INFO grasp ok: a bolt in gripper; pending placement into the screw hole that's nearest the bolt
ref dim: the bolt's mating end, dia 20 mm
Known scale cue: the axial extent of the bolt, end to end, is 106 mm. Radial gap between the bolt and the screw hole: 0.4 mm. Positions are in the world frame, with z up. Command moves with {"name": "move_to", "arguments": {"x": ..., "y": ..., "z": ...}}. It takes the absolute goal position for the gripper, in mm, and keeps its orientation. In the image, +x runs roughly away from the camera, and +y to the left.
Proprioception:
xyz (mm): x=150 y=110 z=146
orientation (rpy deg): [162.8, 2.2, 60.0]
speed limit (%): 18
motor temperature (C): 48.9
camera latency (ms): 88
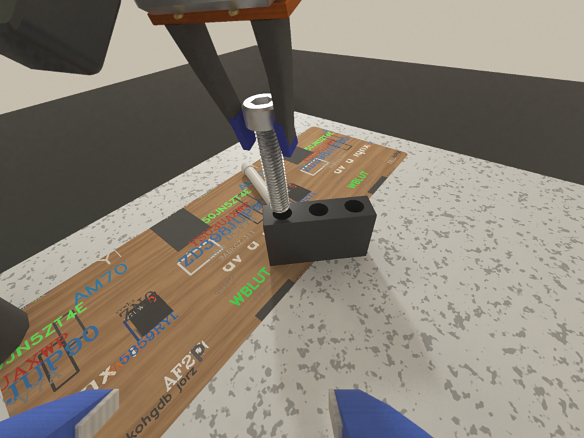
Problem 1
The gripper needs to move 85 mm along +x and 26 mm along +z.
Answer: {"name": "move_to", "arguments": {"x": 235, "y": 110, "z": 172}}
